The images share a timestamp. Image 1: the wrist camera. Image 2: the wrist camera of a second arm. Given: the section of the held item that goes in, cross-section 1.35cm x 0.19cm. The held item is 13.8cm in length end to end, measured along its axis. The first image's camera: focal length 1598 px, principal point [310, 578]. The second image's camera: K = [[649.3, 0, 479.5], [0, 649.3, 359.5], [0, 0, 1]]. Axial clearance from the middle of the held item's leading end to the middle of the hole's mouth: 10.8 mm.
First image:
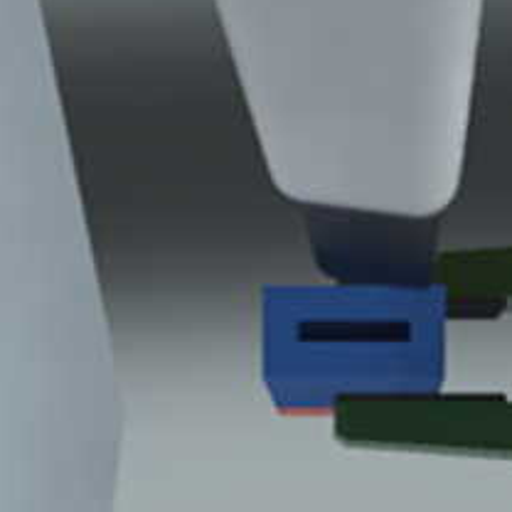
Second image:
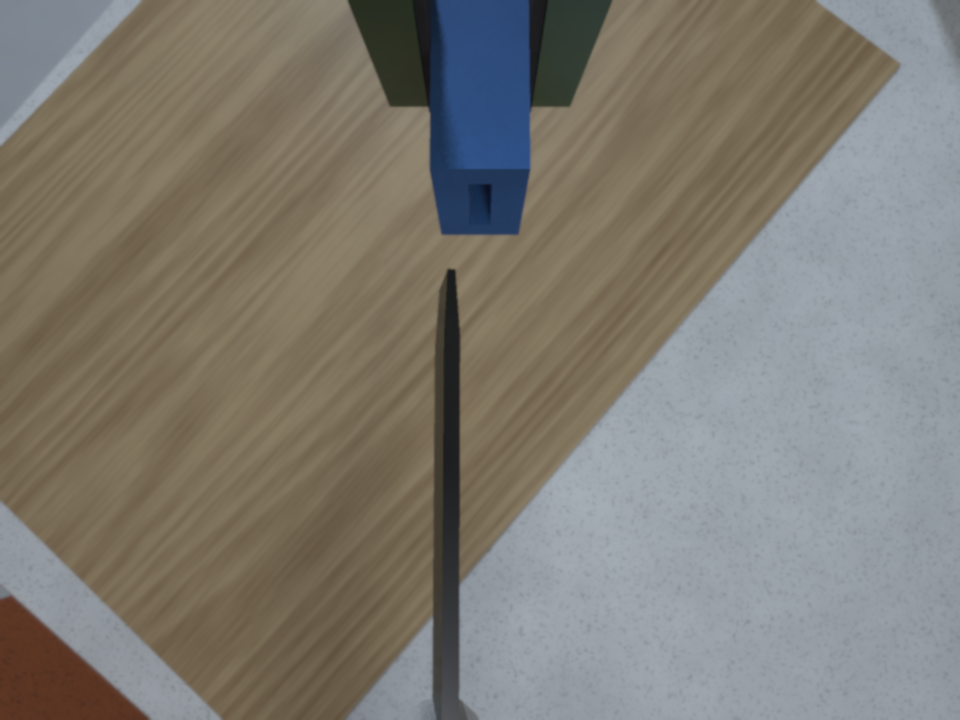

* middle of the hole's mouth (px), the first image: [353, 331]
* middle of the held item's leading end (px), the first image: [377, 280]
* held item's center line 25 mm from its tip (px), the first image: [373, 232]
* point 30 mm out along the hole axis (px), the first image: [352, 283]
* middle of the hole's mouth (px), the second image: [480, 206]
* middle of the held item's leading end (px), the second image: [446, 280]
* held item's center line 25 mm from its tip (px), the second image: [445, 481]
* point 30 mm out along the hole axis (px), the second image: [480, 433]
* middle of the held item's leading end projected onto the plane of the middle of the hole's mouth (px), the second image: [447, 198]
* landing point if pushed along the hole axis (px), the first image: [376, 298]
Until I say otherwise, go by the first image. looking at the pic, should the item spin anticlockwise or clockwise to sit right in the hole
anticlockwise
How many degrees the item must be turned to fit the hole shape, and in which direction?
8.3° counterclockwise
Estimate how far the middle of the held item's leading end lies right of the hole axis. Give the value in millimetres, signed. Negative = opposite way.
+3
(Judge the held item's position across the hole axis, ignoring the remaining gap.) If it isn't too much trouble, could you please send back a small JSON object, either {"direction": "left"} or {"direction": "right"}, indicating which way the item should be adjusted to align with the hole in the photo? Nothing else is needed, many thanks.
{"direction": "left"}
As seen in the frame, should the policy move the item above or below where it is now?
Below
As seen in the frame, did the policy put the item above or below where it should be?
Above
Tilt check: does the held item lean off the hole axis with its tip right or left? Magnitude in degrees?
1.6° right
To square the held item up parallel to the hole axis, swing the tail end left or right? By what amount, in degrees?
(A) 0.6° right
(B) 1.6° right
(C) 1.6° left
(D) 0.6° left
B
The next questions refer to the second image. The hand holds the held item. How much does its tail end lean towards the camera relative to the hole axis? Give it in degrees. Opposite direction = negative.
-1.6
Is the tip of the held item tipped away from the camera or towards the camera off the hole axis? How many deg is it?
1.6° towards
